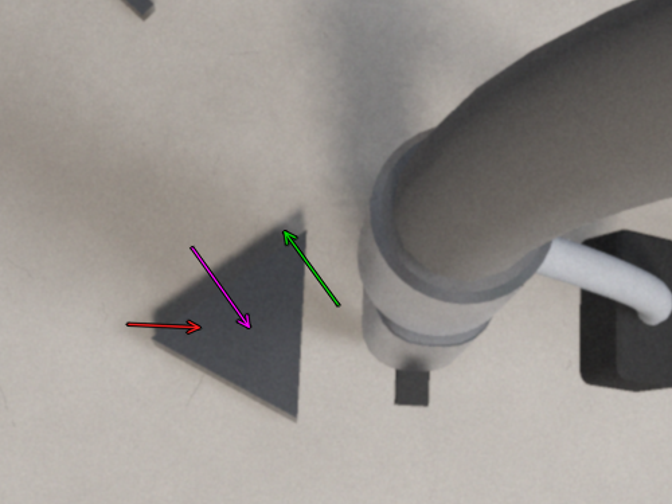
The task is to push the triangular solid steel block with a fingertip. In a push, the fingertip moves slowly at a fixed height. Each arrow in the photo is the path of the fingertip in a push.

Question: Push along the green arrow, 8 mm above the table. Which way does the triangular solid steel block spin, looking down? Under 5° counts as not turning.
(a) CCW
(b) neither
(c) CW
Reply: a

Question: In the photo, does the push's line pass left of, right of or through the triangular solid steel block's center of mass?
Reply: Right of it

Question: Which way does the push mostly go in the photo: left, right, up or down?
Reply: up

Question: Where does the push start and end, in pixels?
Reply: From [338, 304] to [285, 232]
